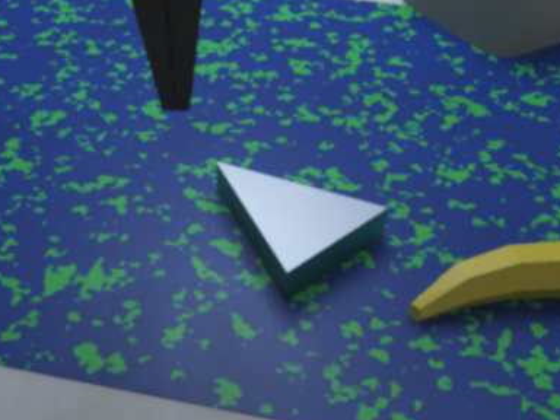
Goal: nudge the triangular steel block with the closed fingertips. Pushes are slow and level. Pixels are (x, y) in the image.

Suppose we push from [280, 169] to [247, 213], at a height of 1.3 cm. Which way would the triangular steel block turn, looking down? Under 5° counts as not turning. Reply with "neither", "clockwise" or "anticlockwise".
anticlockwise
